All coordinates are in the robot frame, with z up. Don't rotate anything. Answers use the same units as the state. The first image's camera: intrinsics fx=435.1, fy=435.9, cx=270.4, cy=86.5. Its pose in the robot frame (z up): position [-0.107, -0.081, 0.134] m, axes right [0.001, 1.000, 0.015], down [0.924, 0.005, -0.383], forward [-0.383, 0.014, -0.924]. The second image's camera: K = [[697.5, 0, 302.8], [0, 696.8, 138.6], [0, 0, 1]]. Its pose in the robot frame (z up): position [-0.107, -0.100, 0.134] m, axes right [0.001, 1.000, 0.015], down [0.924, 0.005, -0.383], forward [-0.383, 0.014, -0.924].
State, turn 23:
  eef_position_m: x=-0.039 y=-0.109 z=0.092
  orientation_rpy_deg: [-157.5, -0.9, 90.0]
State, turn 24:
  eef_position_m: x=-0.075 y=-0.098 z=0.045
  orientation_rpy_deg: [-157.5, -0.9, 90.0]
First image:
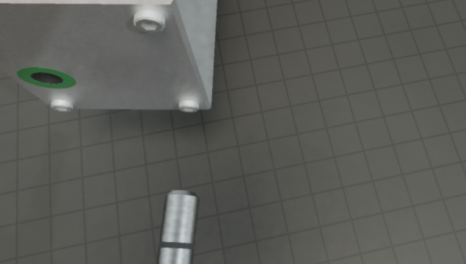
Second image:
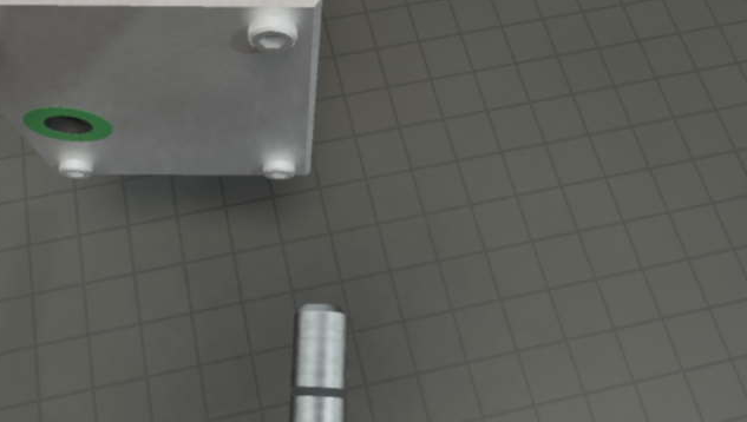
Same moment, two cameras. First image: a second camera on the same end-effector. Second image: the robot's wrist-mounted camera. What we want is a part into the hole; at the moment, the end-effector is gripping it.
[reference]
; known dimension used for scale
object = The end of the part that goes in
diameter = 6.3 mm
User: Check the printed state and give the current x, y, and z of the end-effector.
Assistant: x=-0.075 y=-0.098 z=0.045
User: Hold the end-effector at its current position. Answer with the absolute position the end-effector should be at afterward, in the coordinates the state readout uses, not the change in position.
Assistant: x=-0.075 y=-0.098 z=0.045
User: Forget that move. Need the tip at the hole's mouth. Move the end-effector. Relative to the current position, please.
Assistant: x=-0.029 y=-0.037 z=-0.014
